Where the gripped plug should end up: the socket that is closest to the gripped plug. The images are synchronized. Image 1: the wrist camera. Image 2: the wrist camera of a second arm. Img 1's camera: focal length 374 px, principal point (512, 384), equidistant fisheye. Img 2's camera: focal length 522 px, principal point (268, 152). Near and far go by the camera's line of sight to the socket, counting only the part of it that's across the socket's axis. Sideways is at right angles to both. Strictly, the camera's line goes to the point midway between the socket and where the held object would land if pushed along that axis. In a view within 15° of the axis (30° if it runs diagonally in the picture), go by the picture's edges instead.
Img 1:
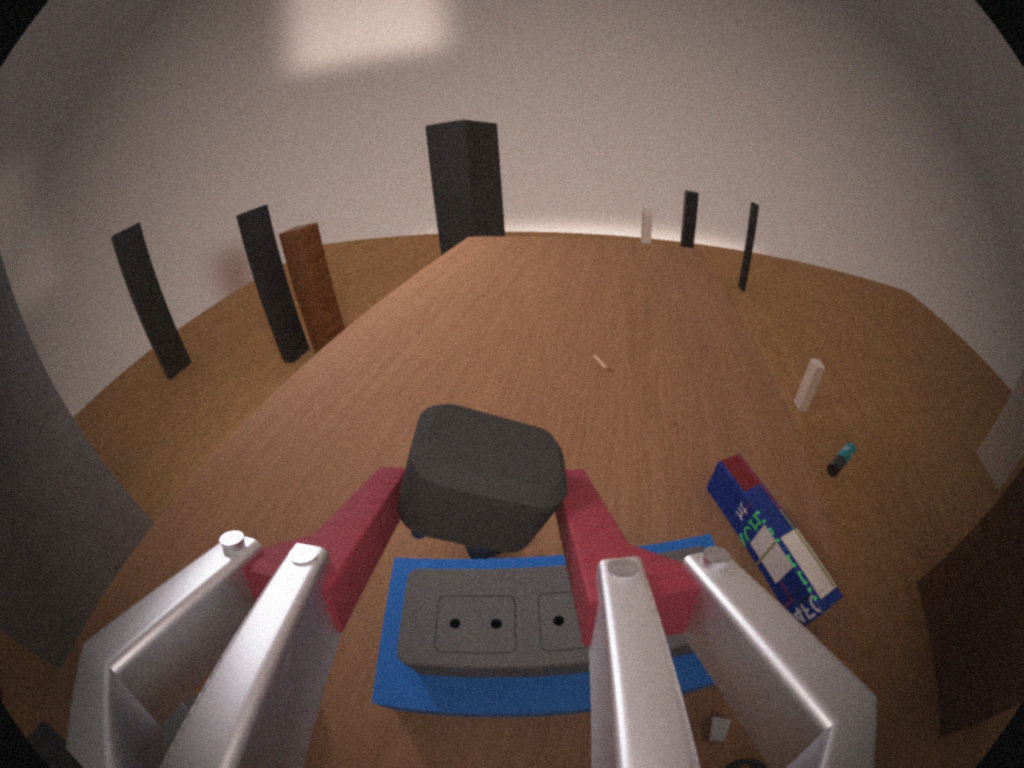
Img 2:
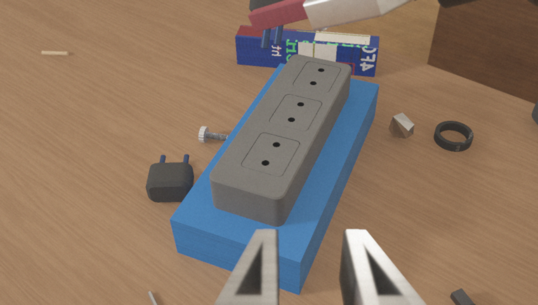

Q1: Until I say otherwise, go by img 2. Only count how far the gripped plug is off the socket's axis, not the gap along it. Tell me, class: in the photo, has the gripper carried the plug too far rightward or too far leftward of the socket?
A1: It has carried it too far rightward.

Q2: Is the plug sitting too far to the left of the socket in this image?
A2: No

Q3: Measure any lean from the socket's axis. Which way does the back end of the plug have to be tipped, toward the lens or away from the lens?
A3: Toward the lens

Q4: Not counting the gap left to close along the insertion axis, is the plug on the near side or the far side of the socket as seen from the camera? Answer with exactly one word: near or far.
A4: far

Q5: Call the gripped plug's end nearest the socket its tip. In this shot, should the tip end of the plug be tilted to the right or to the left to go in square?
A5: It should be tilted to the right.

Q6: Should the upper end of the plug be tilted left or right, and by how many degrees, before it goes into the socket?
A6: Left, 10 degrees

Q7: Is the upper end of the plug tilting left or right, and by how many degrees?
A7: Right, 10 degrees
